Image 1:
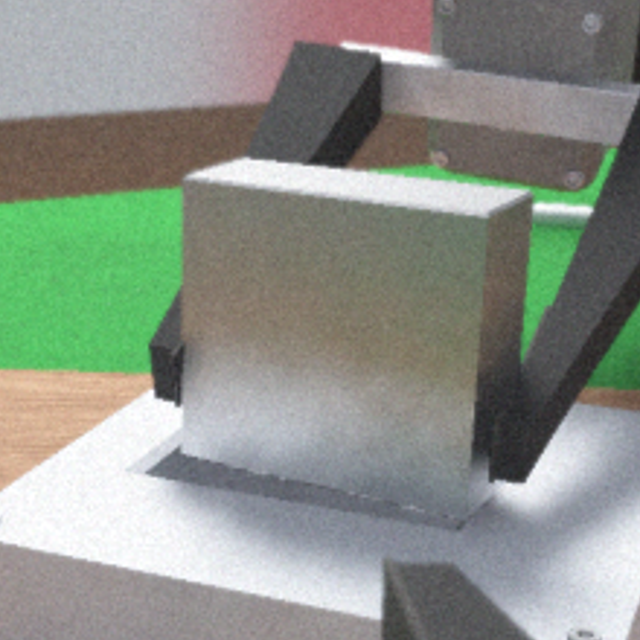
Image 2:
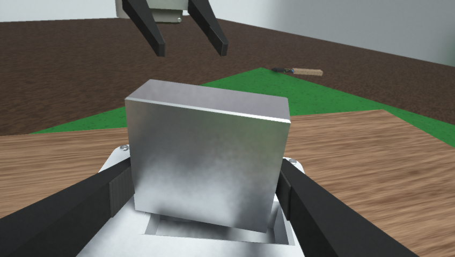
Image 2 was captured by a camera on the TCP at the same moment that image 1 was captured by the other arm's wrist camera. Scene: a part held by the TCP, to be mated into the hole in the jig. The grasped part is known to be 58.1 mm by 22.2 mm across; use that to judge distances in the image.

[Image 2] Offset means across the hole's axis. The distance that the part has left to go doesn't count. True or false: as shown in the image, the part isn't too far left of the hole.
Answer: False

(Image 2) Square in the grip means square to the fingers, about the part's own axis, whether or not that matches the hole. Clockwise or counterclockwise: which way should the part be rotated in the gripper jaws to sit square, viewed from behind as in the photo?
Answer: Counterclockwise

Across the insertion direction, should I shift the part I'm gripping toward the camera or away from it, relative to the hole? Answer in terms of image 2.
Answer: I should shift it toward the camera.

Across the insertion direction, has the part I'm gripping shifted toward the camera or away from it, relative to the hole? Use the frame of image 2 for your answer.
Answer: It has shifted away from the camera.

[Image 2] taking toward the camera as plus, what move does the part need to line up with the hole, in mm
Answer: +2.1 mm

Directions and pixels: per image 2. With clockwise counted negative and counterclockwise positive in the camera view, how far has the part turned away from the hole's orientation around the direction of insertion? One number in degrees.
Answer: -7.4°
